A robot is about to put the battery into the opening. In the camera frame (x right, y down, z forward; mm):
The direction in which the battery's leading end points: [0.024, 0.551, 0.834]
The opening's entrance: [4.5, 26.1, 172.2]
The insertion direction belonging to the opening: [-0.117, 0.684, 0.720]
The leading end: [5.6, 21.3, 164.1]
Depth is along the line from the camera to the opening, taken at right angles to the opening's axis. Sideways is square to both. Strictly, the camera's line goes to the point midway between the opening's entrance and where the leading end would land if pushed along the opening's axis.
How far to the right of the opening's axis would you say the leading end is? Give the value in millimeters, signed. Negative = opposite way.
1

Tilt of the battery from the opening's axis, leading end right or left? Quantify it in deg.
6° right

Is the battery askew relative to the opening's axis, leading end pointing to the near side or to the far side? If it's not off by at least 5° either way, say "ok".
Far side

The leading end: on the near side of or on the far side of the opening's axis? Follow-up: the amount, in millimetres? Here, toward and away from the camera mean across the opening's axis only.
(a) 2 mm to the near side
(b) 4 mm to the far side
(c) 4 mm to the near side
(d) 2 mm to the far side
a
